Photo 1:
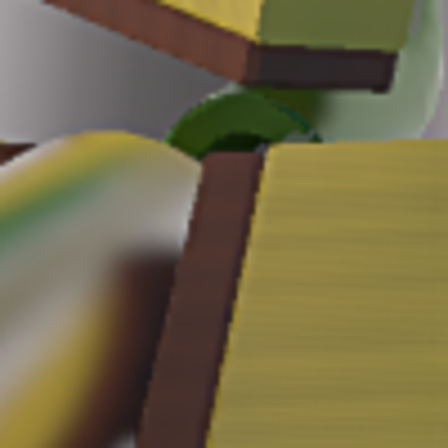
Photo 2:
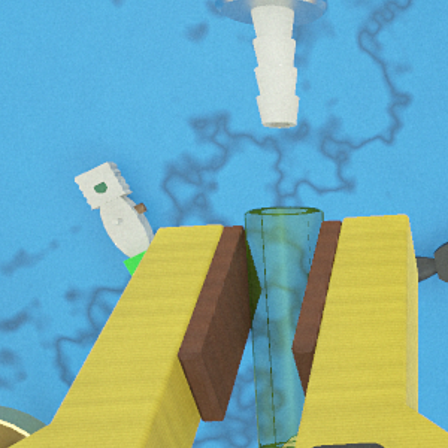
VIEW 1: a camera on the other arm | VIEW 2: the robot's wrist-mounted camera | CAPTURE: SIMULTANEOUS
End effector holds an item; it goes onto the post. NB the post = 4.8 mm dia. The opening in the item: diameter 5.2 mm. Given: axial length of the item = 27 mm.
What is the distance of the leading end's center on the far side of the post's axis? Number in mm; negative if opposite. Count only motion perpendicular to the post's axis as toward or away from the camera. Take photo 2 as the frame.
0.1
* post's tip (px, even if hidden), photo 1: (192, 222)
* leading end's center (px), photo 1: (244, 184)
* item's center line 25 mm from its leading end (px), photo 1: (341, 112)
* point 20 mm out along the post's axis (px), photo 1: (283, 154)
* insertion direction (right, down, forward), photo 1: [-0.02, 0.25, -0.97]
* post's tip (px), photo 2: (279, 124)
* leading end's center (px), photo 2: (284, 211)
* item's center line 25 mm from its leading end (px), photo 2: (297, 423)
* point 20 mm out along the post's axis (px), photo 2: (289, 295)
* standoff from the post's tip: 10.1 mm
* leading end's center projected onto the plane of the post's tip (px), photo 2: (278, 125)
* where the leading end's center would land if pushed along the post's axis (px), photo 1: (195, 221)
